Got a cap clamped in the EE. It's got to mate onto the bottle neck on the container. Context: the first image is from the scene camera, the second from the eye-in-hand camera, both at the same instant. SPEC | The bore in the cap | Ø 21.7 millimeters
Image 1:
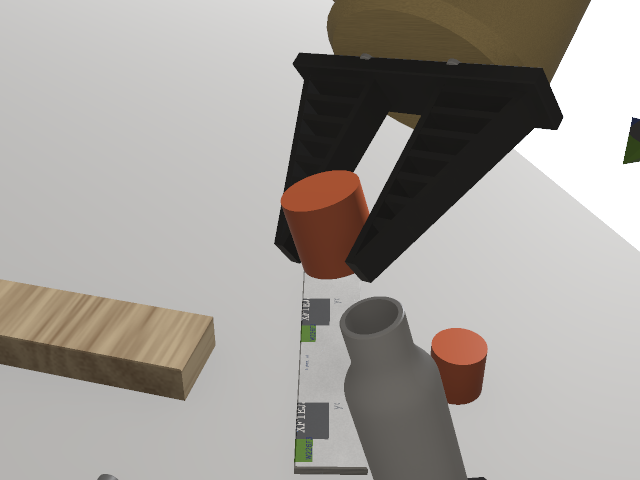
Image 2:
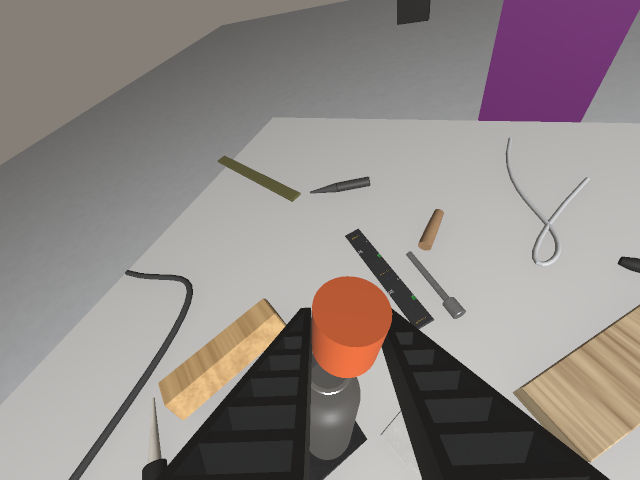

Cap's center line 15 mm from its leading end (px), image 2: [348, 322]
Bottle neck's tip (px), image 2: [327, 366]
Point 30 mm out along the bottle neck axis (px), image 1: [348, 239]
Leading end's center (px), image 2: [344, 343]
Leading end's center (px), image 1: [341, 257]
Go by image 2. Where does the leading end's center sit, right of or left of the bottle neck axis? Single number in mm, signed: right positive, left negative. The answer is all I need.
6
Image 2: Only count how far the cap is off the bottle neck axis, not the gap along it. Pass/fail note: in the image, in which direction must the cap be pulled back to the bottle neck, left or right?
Left
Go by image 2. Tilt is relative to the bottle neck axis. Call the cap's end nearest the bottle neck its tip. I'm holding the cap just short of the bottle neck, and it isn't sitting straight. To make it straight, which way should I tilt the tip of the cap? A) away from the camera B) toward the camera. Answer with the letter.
B
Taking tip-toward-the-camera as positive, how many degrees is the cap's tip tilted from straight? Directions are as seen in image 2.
-2 degrees
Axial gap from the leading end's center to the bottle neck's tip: 22 mm
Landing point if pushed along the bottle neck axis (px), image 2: [341, 367]
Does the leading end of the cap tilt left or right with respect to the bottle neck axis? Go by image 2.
Left
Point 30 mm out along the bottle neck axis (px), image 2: [328, 330]
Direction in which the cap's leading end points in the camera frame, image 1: [0.28, 0.84, 0.47]
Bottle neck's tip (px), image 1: [371, 316]
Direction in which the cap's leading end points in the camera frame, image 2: [-0.03, 0.71, 0.70]
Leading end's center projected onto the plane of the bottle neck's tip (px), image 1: [358, 311]
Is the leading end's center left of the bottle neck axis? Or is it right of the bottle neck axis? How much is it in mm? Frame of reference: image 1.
4 mm left
